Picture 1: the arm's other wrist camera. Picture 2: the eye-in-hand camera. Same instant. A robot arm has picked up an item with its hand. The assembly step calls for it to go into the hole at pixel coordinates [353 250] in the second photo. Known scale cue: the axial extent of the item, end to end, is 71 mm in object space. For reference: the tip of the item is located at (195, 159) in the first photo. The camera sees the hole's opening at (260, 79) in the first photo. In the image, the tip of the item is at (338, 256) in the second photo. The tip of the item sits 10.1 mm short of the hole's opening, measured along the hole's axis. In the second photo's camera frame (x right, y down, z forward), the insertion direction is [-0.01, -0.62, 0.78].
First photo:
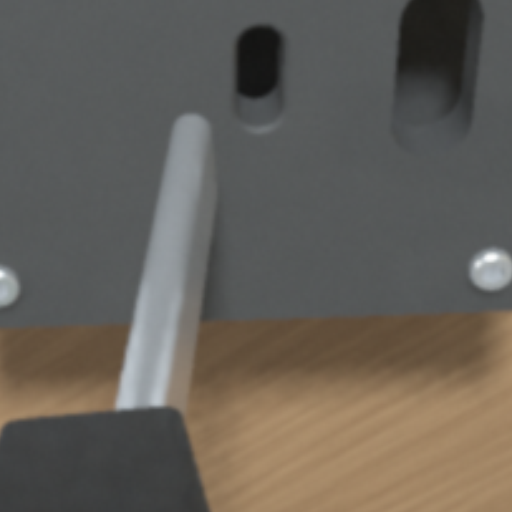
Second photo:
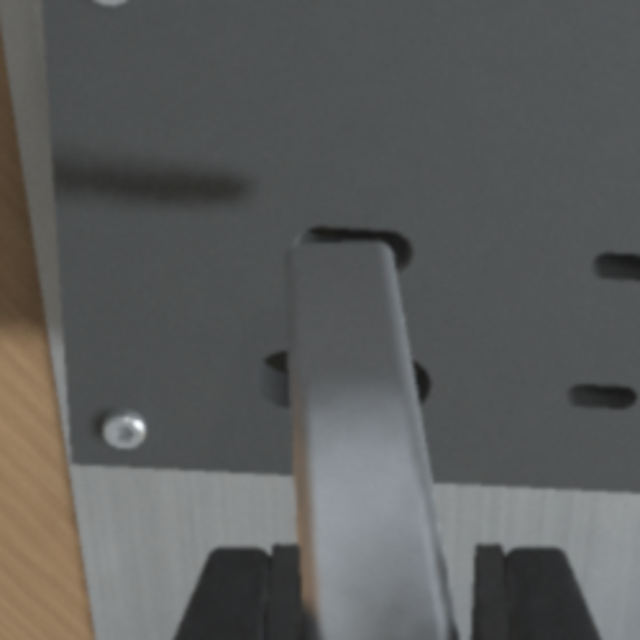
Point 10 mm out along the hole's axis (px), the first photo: (269, 140)
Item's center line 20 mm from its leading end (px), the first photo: (172, 294)
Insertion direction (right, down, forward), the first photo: [0.00, -0.61, 0.79]
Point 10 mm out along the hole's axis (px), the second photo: (352, 316)
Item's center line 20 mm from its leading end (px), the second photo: (352, 382)
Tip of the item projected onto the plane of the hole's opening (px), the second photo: (339, 192)
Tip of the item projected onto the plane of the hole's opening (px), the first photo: (191, 98)
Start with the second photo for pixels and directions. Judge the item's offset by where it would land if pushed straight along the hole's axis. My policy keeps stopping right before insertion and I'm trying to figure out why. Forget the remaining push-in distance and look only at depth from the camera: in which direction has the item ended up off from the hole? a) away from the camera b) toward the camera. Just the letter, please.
b
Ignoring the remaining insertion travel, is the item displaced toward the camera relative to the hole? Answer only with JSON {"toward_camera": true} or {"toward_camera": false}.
{"toward_camera": true}
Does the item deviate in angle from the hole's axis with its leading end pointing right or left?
Left
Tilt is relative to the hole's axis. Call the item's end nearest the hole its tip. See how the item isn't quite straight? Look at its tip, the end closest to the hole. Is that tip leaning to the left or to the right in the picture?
Left
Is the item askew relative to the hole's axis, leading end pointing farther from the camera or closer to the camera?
Farther
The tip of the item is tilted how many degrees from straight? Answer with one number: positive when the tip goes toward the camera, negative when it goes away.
-7°
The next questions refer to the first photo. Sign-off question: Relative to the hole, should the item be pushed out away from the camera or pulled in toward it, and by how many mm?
In toward the camera, 1 mm
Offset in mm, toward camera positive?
-1 mm
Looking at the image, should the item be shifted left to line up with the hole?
No
